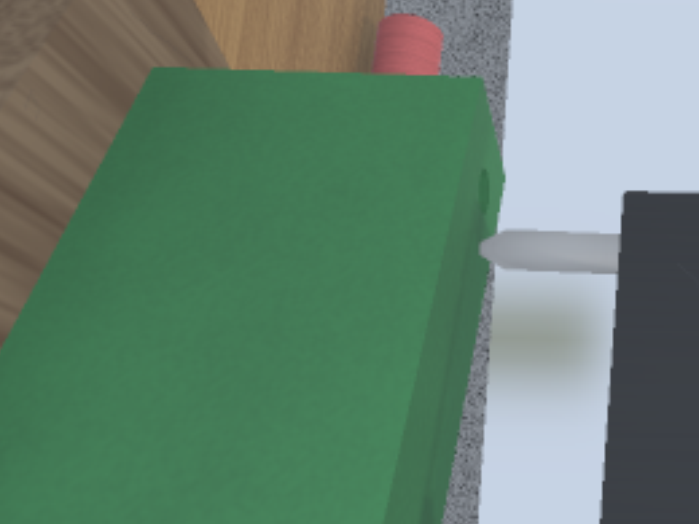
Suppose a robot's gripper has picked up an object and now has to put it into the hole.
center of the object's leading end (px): (481,248)
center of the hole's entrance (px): (484,191)
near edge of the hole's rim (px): (478,190)
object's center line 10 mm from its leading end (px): (570,252)
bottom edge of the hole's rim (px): (483,215)
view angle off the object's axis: 78°
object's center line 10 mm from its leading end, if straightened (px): (570,250)
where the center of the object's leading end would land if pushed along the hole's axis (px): (479,248)
